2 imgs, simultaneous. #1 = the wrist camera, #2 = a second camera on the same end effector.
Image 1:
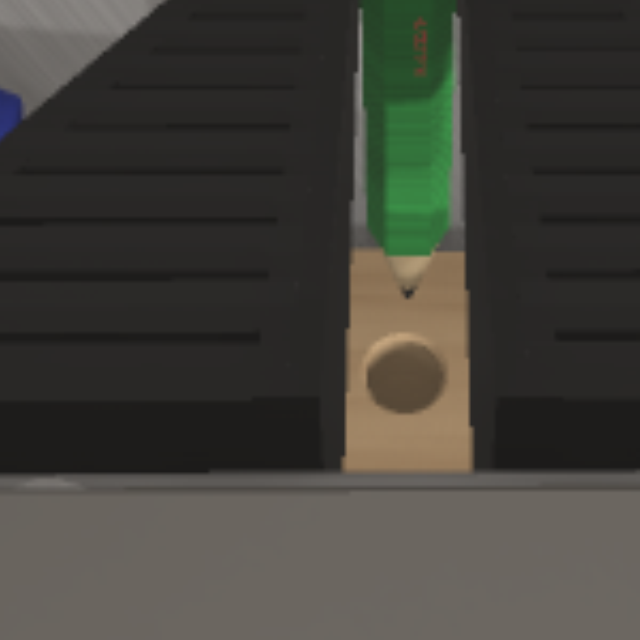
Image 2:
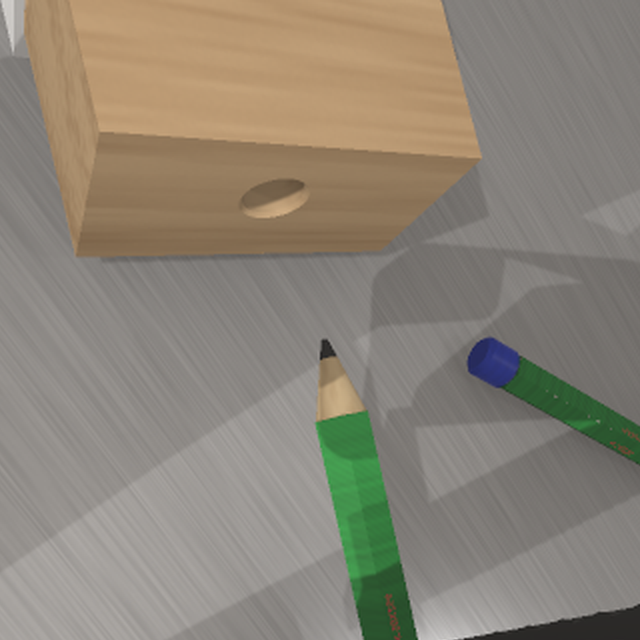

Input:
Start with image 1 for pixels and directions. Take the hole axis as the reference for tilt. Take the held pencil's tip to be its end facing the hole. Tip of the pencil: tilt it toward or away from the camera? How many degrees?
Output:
Away, 5°
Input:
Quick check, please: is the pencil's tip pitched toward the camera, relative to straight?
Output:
Yes
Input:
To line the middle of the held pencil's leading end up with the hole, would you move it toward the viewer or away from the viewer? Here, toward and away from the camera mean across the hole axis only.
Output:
away
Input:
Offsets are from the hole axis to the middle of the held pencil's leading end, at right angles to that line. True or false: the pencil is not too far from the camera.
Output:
True
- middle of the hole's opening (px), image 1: (404,372)
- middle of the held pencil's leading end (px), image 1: (408,295)
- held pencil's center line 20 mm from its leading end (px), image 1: (408,176)
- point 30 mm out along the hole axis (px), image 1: (410,235)
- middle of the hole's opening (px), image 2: (274,199)
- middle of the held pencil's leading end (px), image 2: (324,339)
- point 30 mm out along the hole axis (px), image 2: (319,383)
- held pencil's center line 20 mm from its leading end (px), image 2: (353,469)
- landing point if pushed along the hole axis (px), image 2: (286,183)
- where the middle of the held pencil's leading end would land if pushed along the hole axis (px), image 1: (403,405)
